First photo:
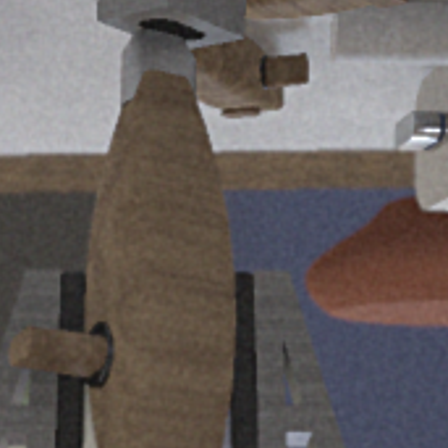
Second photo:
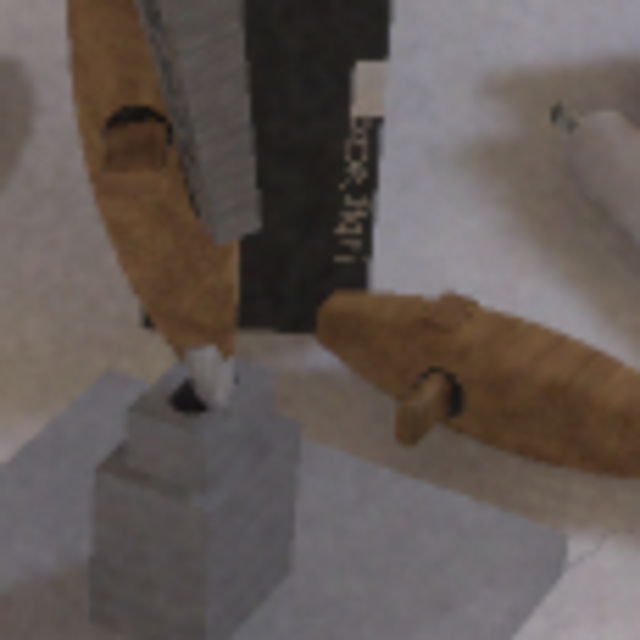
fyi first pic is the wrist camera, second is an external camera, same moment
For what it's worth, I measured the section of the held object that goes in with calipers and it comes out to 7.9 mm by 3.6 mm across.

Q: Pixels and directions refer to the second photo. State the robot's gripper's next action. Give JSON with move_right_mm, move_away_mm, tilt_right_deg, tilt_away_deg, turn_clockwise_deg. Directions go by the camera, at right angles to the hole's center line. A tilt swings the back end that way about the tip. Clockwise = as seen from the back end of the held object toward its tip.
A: {"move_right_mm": -1.5, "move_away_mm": 0.8, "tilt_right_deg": 14, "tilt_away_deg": 5, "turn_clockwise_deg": 27}
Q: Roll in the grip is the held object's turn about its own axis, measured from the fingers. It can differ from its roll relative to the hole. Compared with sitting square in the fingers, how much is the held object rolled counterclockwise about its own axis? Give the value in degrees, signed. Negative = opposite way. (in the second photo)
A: -25.7
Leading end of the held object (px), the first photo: [159, 39]
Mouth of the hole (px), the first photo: [172, 29]
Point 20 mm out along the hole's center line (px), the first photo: [169, 231]
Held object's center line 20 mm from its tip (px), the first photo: [159, 224]
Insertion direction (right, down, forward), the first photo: [0.02, -0.99, 0.16]
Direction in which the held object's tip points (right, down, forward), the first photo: [0.00, -0.91, 0.41]
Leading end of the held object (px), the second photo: [219, 390]
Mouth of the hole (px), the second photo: [202, 390]
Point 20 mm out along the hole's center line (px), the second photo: [213, 205]
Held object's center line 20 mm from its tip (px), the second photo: [174, 219]
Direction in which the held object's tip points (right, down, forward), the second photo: [0.16, 0.82, 0.54]
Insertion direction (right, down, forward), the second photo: [-0.08, 0.88, 0.46]
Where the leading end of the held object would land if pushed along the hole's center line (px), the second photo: [218, 395]
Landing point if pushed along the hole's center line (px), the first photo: [159, 32]
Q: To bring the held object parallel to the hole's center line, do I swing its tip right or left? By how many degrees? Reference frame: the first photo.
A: 0.9° right
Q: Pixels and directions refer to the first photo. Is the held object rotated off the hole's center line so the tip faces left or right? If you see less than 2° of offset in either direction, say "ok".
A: ok
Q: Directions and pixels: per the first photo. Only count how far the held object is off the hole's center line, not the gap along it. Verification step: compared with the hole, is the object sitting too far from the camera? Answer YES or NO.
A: YES
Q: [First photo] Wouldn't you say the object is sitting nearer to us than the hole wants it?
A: No
